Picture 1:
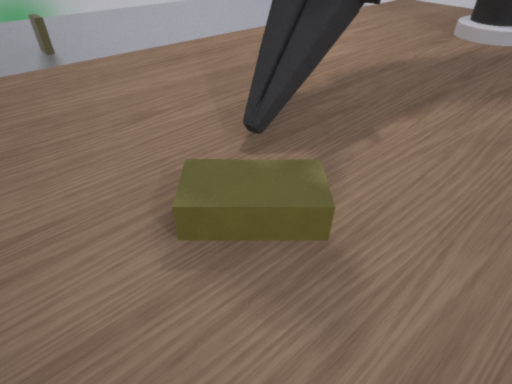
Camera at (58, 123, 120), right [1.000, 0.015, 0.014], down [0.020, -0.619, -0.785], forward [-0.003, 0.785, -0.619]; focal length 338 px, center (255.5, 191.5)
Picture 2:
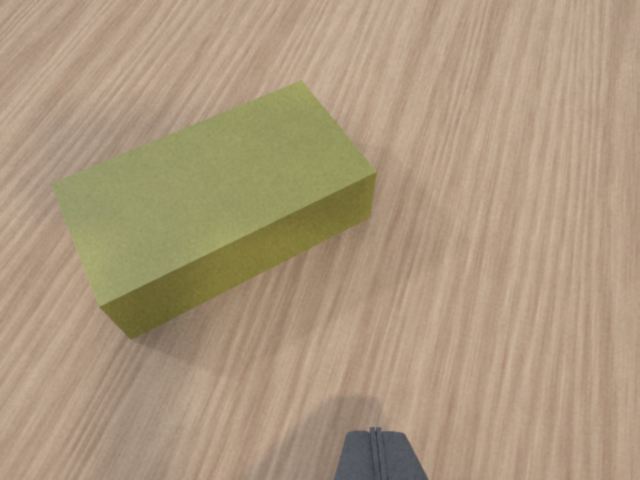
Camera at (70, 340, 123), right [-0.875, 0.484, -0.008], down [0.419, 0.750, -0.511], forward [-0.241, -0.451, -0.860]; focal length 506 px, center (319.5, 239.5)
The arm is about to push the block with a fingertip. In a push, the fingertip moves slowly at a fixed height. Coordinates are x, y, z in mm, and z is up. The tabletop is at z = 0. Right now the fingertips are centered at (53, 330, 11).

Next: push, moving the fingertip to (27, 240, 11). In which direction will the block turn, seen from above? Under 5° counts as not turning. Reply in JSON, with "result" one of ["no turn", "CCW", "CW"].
{"result": "CCW"}
